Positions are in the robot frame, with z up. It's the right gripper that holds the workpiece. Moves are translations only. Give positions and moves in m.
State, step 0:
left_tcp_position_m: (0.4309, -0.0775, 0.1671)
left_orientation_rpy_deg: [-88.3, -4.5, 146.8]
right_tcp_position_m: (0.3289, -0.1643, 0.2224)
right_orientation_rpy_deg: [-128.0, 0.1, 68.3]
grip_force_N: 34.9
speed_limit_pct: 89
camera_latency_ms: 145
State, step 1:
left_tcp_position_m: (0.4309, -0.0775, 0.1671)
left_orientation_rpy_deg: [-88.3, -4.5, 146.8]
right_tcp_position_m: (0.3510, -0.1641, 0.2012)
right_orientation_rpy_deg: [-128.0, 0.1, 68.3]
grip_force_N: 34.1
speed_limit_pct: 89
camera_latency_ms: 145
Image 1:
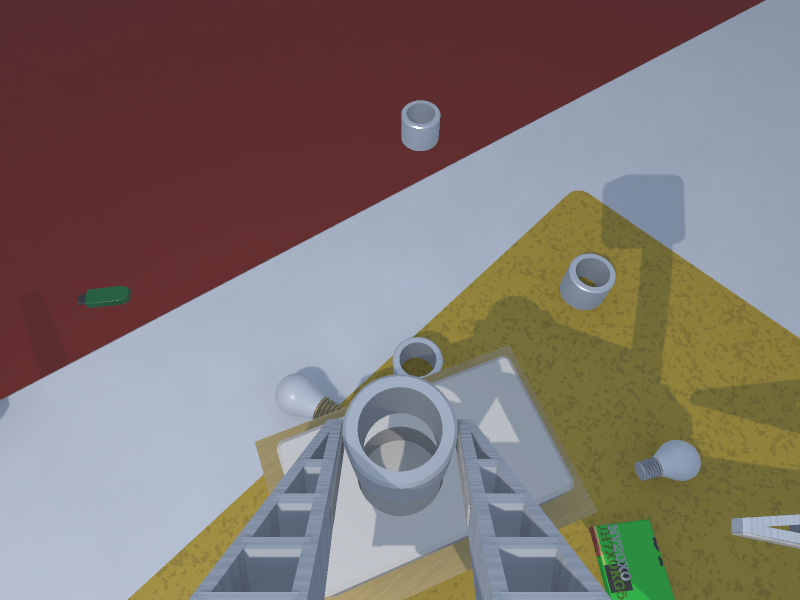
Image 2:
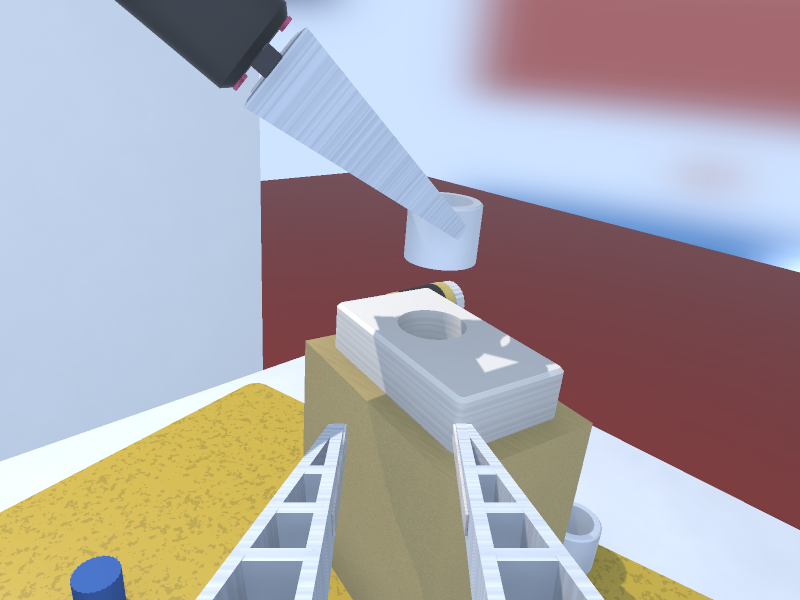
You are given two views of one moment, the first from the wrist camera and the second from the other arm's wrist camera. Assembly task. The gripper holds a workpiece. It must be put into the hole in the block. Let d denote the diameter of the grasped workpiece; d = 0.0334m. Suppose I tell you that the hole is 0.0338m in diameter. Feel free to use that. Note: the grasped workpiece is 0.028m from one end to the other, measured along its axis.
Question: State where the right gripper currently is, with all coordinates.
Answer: (0.3510, -0.1641, 0.2012)
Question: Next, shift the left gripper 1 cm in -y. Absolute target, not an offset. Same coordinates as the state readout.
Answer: (0.4309, -0.0875, 0.1671)
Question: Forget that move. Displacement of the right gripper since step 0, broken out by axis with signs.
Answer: (0.0221, 0.0002, -0.0212)
